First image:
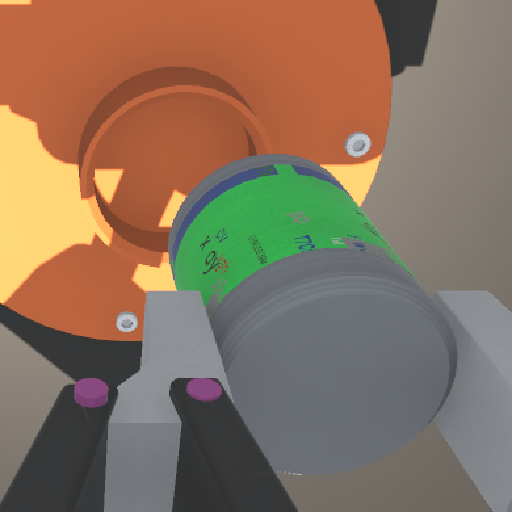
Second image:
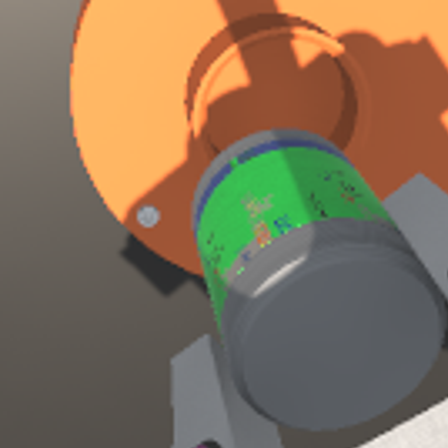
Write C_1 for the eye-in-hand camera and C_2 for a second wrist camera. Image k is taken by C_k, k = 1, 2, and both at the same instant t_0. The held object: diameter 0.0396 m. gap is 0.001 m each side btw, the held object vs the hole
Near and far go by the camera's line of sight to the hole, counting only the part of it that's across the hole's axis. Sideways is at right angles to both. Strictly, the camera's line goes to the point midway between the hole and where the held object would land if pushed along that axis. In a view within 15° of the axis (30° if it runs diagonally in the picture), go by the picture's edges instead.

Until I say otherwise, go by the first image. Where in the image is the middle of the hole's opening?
(177,182)
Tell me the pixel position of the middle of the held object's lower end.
(258,237)
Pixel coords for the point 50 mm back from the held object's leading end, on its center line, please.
(325,372)
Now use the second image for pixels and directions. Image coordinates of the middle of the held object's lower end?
(275,206)
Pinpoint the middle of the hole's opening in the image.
(284,117)
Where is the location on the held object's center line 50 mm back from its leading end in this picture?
(336,334)
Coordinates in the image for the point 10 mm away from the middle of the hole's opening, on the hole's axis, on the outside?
(294,131)
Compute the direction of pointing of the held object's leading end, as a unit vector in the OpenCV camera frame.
[0.00, -0.53, 0.85]
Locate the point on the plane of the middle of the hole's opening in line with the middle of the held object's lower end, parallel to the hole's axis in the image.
(248,151)
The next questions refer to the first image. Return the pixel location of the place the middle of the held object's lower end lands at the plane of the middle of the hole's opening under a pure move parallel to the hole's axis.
(229,179)
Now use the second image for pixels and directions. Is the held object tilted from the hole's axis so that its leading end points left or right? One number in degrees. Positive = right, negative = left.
0
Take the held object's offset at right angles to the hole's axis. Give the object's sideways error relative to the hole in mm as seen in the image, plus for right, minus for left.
-12.8 mm
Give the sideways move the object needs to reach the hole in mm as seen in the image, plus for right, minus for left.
+12.8 mm
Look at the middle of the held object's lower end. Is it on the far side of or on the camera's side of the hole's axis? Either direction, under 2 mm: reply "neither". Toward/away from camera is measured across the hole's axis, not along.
far side
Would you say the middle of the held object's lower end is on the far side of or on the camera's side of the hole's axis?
far side
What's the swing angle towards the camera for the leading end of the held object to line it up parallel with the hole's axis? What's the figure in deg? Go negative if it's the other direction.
0
